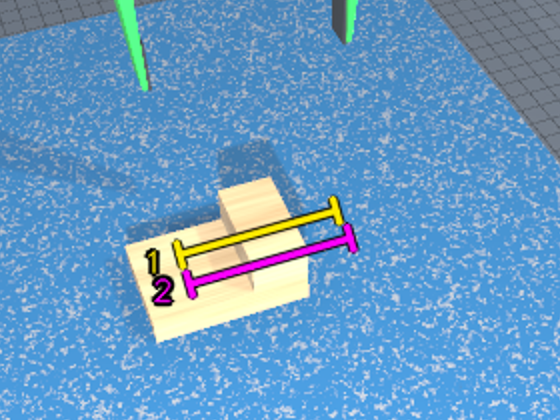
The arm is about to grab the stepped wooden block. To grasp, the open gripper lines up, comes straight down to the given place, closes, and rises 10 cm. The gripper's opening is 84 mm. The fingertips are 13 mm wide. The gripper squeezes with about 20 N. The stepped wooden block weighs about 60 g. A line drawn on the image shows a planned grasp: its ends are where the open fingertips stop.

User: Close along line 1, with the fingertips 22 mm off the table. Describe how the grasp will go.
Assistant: It's held firmly, and lifts cleanly.
